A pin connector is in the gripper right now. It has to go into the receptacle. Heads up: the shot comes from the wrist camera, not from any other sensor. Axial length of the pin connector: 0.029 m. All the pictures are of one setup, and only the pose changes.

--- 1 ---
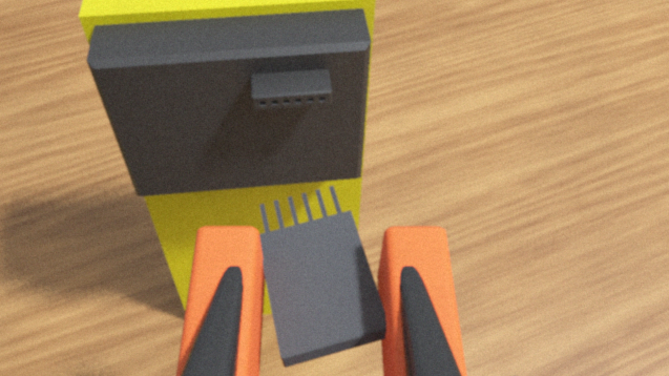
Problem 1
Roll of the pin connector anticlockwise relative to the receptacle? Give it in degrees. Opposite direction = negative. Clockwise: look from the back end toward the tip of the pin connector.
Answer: 5.4

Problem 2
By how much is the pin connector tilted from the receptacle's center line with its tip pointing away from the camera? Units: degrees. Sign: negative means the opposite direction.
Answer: 3.6

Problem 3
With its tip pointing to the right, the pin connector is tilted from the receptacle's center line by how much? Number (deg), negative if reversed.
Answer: -7.9

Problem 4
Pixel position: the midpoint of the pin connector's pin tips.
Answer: (296, 196)

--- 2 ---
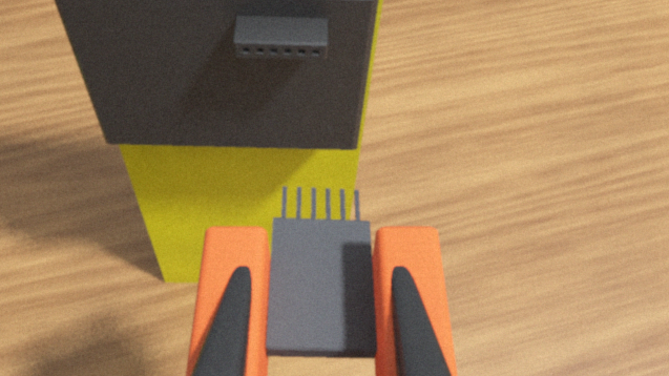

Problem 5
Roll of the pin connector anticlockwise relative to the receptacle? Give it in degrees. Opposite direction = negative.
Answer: -2.1

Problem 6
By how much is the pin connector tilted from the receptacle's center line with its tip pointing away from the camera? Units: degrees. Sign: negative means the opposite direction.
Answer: 0.7

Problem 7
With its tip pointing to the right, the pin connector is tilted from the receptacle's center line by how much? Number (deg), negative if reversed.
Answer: -0.2

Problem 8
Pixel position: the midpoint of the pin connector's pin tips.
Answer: (320, 189)
